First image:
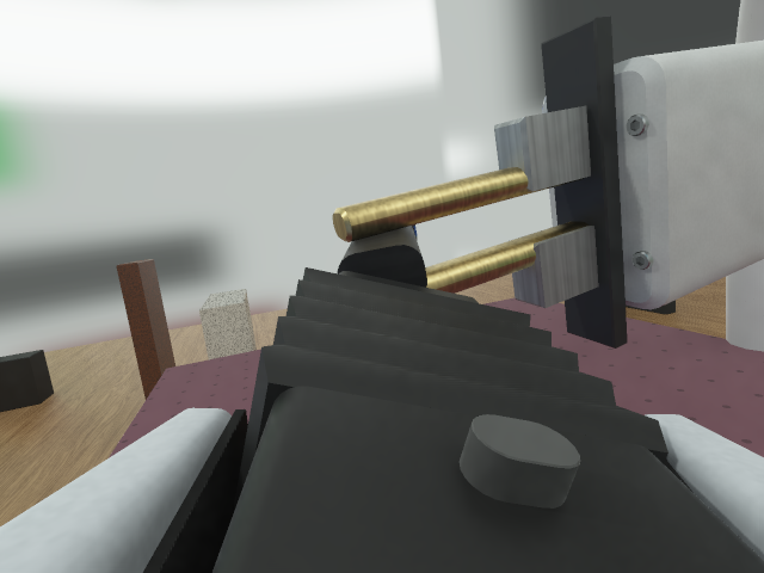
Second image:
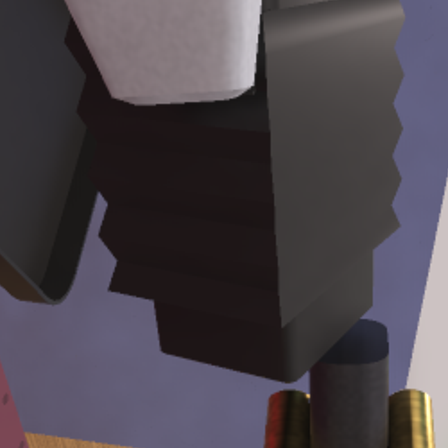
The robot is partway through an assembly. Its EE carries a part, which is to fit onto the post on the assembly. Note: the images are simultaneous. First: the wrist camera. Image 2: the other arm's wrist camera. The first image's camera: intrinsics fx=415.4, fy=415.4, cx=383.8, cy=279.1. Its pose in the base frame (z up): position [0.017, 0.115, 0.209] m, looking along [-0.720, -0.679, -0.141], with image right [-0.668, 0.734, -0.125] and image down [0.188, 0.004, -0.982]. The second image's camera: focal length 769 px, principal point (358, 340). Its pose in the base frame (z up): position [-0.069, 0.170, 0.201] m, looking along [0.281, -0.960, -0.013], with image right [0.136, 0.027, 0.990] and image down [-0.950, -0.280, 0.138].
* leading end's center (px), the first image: (396, 337)
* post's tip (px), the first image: (382, 279)
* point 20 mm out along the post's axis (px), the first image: (378, 317)
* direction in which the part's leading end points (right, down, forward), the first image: [-0.06, -0.25, 0.97]
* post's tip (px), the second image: (348, 340)
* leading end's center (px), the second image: (272, 326)
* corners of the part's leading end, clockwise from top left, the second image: (155, 352), (256, 280), (376, 303), (293, 386)
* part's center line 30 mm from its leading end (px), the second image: (258, 111)
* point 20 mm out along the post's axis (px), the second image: (348, 202)
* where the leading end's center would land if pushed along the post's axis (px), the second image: (273, 341)
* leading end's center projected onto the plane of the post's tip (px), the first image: (396, 332)
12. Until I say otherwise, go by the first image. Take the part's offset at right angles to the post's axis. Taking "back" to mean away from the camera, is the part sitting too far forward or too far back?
too far back
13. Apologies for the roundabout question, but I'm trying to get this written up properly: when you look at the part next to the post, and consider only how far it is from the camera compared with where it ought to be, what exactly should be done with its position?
Move it closer to the camera
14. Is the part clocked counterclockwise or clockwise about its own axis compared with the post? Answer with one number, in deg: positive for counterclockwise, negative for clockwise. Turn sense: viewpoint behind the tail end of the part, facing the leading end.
-24
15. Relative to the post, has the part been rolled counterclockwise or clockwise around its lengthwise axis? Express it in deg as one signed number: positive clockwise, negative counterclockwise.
+24
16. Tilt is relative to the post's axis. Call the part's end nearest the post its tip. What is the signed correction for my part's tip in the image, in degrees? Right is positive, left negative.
5°
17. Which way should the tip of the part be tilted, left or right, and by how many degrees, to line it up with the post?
Right, 5 degrees
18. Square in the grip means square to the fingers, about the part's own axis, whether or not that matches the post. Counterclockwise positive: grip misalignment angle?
-13°
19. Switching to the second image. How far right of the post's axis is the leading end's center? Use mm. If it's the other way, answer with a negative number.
-10.8
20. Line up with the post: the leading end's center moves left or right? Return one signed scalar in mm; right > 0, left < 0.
+10.8
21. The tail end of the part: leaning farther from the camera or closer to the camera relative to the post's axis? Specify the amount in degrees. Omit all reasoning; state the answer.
closer, 5 deg
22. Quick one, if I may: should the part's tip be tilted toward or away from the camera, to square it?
Toward
